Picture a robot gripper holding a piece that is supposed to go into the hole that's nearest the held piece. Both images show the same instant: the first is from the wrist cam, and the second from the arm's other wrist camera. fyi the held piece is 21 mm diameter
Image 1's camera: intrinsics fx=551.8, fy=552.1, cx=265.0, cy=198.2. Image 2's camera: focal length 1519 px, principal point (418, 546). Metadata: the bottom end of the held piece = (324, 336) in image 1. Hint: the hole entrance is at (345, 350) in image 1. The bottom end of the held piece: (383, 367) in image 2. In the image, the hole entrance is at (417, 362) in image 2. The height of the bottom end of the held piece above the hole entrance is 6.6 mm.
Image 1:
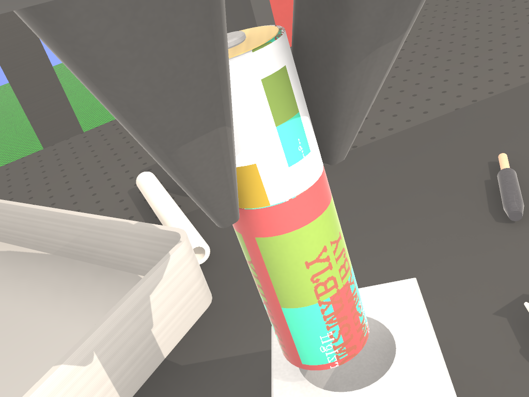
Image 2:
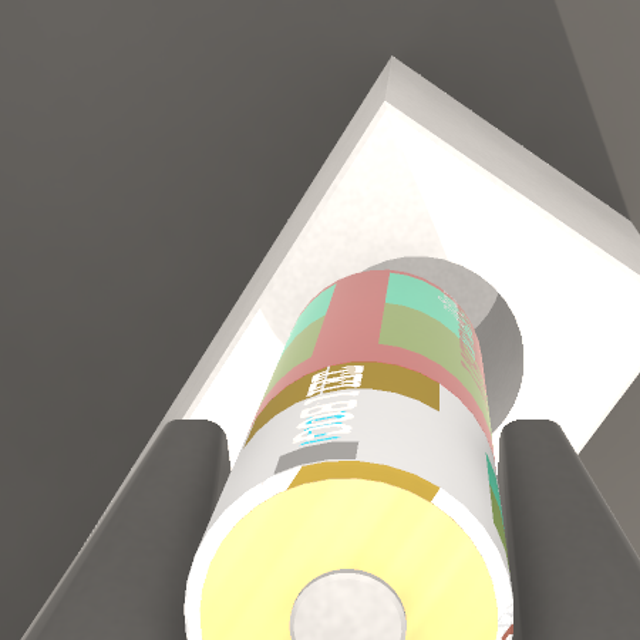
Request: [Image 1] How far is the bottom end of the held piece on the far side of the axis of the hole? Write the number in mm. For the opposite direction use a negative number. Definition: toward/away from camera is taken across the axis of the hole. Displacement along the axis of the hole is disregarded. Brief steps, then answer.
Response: Image 1: tip at (324, 336), hole at (345, 350)
Image 2: tip at (383, 367), hole at (417, 362)
Let g be the gap along the axis, d the offset away from image 1's camera, and s the offset to the right in image 1
s ≈ -3.8 mm
In image 1 it looks 4.1 mm out along the axis: 0.68 g + 0.73 d + 0.01 s = 4.1
In image 2 it looks 0.5 mm out along the axis: 0.28 g - 0.85 d + 0.44 s = 0.5
Solving: g = 6.5 mm, d = -0.4 mm
So: -0.4
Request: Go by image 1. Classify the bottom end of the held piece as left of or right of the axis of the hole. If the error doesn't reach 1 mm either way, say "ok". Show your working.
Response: Tip at (324, 336), hole at (345, 350)
Gap along the axis ≈ 6.6 mm
Pushed straight in, it lands at (330, 355)
Its miss has a component of 16.1 px left
Scale that way ≈ 4.2 px/mm
Offset = 16.1 / 4.2 = 3.8 mm
So: left
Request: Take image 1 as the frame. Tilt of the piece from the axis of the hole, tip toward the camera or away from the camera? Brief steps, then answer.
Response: If it were straight, the piece would be seen about 45° from end-on
It's seen about 48° from end-on
Its rear end leans 48 - 45 = 3° away from the camera, so its tip points toward the camera
So: toward
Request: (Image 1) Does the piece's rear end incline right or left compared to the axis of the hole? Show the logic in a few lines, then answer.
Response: Tip at (324, 336)
50 mm back along its center line: (260, 146)
If it were straight, that would be at (270, 148)
The difference has a component of 9.5 px left
At about 5.29 px/mm, that's 9.5 / 5.29 = 1.8 mm
Its rear end leans asin(1.8 / 50) = 2° that way, so its tip points right
So: left
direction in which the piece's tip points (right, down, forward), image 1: [0.29, 0.84, 0.46]
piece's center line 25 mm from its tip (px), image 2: (375, 430)
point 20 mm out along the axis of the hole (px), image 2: (417, 419)
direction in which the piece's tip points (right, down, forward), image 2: [0.01, -0.34, 0.94]
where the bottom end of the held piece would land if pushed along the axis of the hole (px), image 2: (385, 350)
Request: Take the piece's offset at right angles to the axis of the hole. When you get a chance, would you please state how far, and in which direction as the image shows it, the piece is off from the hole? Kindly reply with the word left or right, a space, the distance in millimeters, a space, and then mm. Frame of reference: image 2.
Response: left 3.6 mm
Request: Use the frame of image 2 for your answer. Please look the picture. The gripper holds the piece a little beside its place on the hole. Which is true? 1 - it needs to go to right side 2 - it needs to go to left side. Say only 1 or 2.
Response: 1
